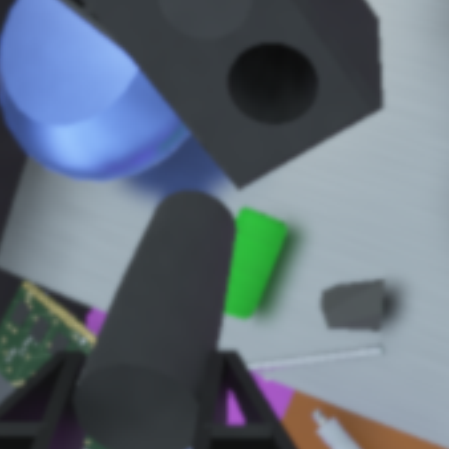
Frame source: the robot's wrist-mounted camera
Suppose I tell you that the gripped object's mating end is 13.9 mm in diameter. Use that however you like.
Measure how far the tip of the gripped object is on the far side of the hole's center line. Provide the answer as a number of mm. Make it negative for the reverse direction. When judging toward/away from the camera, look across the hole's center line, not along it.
+9
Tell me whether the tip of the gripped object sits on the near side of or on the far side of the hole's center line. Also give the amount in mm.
9 mm to the far side
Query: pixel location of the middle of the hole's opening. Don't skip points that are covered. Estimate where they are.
[272, 84]
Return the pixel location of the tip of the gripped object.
[194, 226]
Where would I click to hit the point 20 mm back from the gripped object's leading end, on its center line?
[166, 317]
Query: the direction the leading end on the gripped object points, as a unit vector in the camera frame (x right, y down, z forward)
[0.05, -0.59, 0.81]
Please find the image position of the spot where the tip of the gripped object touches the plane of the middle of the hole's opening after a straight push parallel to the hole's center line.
[220, 125]
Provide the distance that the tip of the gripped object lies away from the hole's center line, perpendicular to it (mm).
12
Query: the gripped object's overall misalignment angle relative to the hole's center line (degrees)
2
